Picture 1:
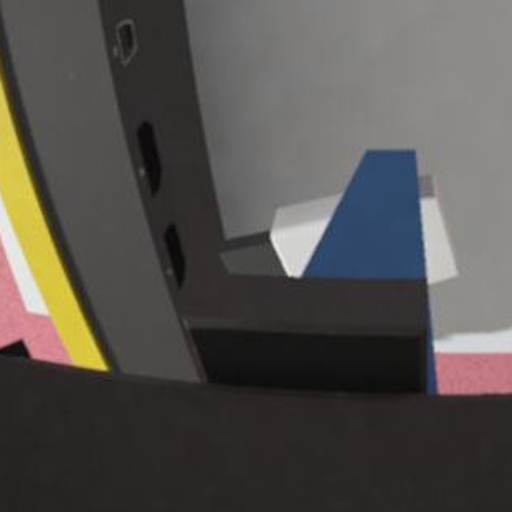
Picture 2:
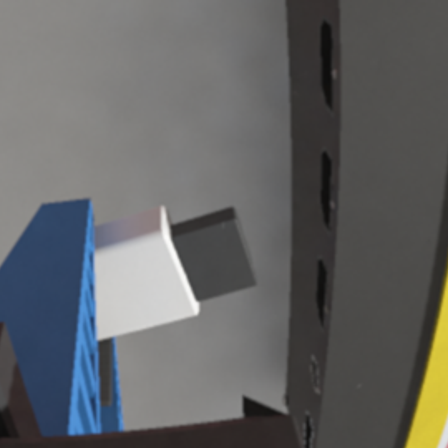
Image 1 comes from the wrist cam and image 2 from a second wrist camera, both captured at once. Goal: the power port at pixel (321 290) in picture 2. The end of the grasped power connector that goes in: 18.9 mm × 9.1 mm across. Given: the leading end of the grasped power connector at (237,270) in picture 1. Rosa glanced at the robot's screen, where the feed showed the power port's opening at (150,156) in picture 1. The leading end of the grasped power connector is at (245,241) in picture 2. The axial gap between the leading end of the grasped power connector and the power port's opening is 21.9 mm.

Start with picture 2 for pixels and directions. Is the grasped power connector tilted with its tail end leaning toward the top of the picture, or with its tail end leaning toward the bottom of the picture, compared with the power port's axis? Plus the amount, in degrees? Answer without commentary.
Down, 10 deg

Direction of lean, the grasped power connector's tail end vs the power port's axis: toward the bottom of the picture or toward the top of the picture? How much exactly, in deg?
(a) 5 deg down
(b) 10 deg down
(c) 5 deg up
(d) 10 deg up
b

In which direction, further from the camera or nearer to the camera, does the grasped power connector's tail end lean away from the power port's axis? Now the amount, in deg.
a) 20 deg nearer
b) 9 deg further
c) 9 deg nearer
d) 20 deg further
b

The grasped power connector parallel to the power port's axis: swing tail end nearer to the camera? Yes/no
Yes

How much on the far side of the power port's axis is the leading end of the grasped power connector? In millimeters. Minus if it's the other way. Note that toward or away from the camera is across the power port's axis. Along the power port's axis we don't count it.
-26
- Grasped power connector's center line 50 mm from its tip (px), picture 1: (427,229)
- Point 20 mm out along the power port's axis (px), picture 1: (223,155)
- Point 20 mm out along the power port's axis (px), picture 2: (248,298)
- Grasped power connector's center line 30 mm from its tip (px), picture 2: (121,277)
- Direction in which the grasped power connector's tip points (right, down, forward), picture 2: [0.93, -0.30, -0.22]
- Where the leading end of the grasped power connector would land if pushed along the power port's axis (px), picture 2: (338,231)
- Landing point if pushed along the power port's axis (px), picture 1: (159,269)

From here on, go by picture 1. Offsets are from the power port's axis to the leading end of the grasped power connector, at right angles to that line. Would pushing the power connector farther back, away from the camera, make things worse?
Yes

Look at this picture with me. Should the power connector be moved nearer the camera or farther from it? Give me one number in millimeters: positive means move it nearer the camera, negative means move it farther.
+5 mm

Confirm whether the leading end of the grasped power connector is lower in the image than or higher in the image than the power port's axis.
Lower
